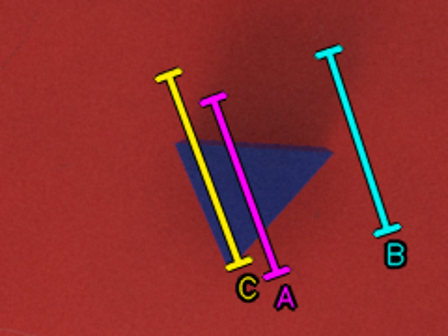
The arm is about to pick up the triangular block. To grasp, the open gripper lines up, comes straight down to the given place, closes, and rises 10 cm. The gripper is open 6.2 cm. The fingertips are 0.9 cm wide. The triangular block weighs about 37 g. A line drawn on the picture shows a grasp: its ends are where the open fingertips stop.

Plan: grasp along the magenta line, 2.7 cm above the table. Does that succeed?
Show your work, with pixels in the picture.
Open fingertips: (213, 99) and (276, 273)
Way in: clear.
The fingers overlap it by 1.4 cm from their tips.
Width at the pads: 3.2 cm
Once gripped, the pads press on it about 25° from head-on.
Weight: about 37 g
Center of mass: (246, 184), 0.1 cm horizontally from the middle of where it's gripped
The pads can hold that.
Answer: Yes.
